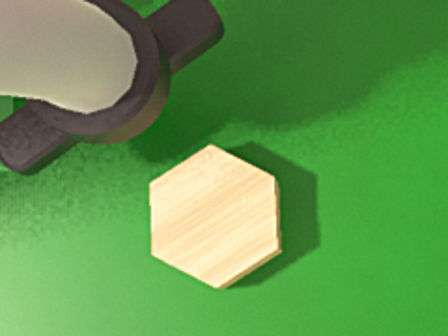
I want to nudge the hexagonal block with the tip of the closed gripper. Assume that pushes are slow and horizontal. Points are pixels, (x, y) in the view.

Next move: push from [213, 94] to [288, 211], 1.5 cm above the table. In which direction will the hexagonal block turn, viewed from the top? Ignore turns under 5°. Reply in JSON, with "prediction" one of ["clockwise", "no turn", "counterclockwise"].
{"prediction": "clockwise"}
